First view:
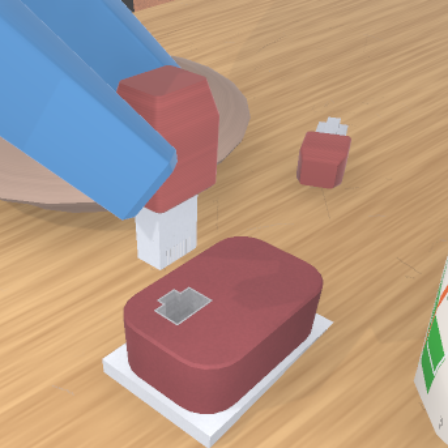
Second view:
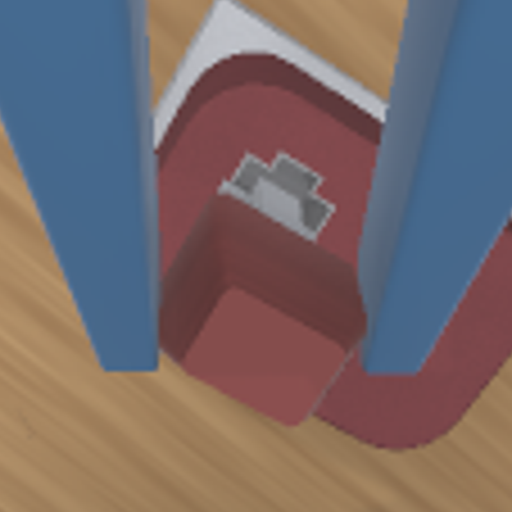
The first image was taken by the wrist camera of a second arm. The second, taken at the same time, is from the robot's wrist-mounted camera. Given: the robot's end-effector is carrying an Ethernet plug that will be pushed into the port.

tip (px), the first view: (167, 253)
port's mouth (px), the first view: (183, 305)
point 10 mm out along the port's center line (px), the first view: (183, 272)
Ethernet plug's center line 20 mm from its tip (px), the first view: (165, 163)
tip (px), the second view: (254, 230)
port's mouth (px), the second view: (275, 207)
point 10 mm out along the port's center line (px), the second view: (278, 236)
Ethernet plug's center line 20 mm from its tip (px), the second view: (259, 299)
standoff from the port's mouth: 17 mm
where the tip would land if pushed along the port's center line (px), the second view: (250, 183)
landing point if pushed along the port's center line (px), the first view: (168, 311)

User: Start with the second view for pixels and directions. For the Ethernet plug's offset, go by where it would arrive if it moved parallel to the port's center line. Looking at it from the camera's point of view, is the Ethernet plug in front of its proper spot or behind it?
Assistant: front

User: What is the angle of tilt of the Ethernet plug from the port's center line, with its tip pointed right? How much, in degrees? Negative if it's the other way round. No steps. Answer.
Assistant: 0

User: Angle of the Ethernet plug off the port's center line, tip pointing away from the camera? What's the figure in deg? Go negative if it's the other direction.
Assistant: 0

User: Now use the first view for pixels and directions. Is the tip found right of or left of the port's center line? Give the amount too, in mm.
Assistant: 4 mm left
